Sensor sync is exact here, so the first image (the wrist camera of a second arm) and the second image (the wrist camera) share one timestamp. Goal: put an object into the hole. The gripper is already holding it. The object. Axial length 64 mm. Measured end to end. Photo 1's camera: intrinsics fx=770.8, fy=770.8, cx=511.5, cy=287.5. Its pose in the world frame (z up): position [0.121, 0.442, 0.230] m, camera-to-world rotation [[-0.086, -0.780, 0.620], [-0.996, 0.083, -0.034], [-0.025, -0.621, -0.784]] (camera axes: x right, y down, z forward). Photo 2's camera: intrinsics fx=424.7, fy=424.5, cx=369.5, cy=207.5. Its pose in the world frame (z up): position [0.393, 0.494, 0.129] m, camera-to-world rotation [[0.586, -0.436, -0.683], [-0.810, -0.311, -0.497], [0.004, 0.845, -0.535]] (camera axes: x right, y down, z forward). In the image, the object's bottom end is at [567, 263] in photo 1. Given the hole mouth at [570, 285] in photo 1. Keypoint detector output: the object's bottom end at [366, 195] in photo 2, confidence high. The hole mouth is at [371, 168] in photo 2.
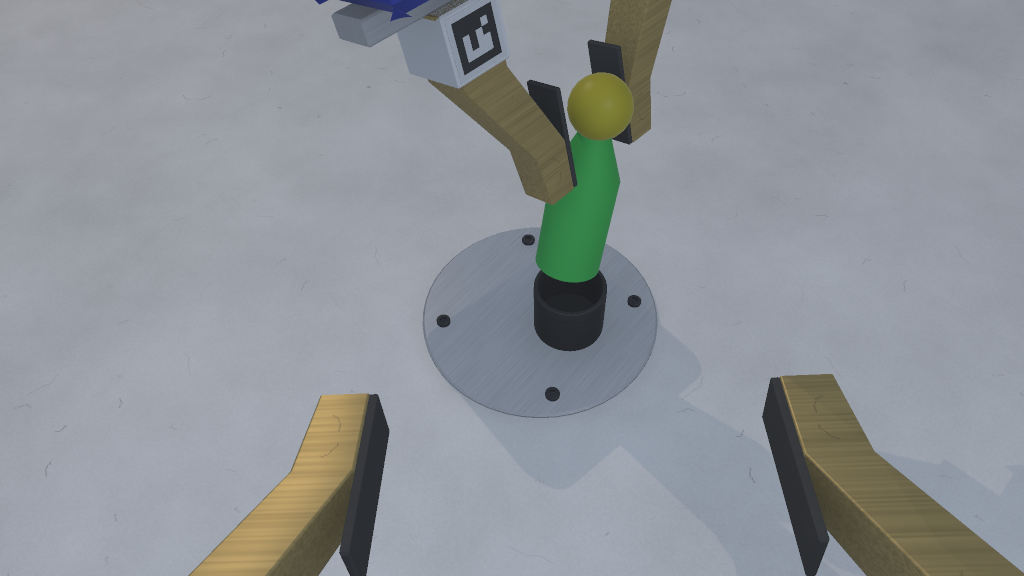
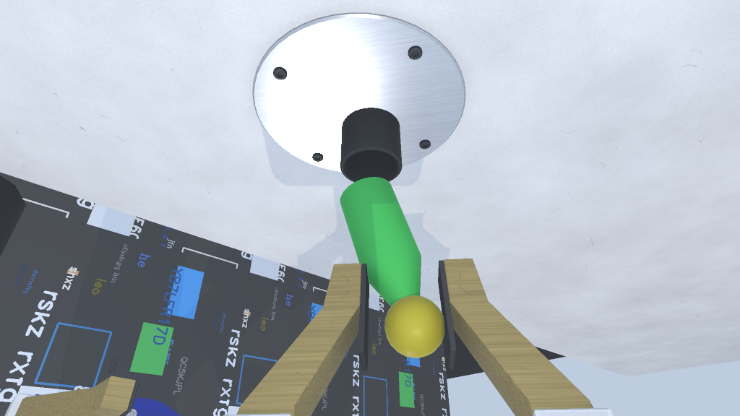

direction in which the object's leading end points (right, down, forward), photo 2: [-0.28, -0.76, 0.59]
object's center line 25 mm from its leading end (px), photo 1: [581, 198]
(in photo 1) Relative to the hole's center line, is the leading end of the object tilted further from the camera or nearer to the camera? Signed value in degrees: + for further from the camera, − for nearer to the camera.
-15
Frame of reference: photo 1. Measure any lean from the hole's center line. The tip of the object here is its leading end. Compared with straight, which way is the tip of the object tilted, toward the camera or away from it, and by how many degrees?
Toward the camera, 15°
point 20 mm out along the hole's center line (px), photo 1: [572, 246]
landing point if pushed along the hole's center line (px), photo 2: [366, 168]
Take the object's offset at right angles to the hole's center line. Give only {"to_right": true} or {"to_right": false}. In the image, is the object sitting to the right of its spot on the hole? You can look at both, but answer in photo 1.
{"to_right": false}
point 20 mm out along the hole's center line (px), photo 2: [371, 210]
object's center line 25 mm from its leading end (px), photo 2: [385, 247]
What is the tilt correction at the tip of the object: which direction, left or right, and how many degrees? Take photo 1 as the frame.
Right, 7°
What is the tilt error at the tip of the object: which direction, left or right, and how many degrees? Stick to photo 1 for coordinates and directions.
Left, 7°
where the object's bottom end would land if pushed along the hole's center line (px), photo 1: [565, 288]
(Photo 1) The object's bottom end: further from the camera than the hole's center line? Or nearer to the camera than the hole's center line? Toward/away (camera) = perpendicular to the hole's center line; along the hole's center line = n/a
nearer
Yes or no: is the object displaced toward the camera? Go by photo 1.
Yes
